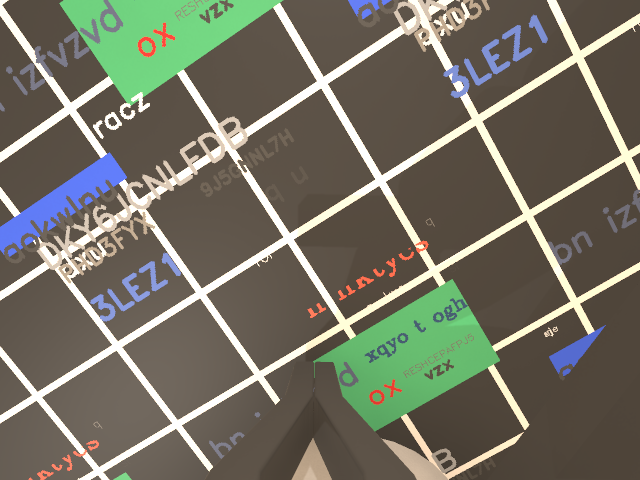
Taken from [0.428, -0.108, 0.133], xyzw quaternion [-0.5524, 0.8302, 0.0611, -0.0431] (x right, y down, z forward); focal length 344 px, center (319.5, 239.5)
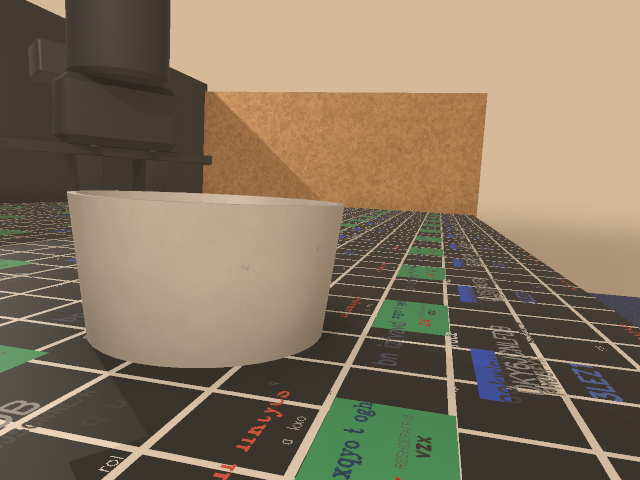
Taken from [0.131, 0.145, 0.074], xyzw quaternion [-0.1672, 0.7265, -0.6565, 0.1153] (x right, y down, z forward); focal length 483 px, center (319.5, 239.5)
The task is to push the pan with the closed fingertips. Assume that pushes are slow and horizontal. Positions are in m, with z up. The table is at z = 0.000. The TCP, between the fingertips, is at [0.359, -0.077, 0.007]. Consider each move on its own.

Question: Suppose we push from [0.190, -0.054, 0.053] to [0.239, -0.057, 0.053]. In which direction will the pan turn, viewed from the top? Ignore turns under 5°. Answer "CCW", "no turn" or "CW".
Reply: no turn

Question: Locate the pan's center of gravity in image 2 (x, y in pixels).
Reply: [211, 274]

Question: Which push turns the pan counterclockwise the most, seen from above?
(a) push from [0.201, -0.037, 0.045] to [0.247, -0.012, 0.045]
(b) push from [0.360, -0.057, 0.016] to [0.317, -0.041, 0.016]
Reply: (b)

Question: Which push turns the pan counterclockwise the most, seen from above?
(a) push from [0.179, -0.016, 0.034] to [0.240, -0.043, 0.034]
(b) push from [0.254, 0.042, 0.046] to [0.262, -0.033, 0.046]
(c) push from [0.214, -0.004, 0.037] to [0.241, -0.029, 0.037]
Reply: (b)
